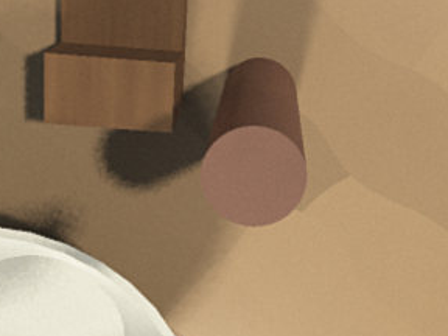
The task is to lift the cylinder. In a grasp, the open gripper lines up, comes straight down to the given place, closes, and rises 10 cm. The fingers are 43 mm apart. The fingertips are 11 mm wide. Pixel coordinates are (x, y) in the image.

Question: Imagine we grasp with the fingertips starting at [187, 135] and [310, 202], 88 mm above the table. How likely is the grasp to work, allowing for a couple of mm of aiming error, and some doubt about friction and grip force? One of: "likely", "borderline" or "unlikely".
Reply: likely
